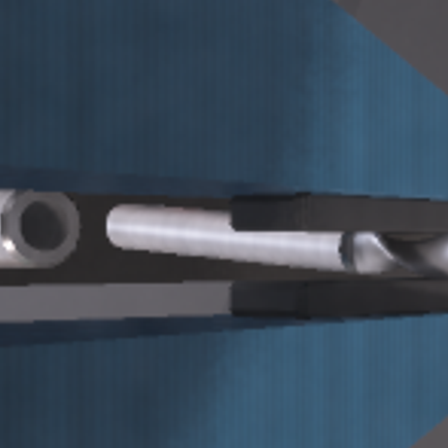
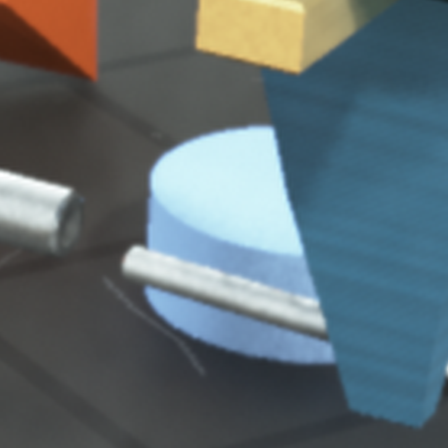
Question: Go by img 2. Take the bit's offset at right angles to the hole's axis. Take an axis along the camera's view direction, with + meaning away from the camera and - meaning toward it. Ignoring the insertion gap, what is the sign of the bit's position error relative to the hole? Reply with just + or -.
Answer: +
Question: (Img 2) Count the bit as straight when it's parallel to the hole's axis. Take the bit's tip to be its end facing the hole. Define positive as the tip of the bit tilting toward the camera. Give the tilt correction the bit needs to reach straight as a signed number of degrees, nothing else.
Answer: 4
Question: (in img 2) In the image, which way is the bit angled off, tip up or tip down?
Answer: Tip up
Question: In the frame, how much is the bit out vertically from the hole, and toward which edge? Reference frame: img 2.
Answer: 2 mm, toward the bottom edge
